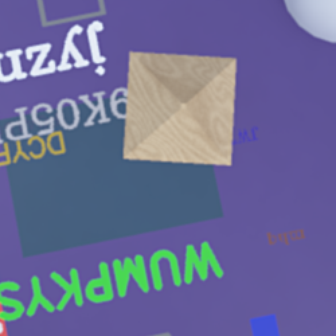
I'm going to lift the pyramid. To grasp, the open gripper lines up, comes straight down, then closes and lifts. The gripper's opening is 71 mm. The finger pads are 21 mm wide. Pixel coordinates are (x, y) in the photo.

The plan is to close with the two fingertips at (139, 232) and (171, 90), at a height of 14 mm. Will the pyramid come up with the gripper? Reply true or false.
false
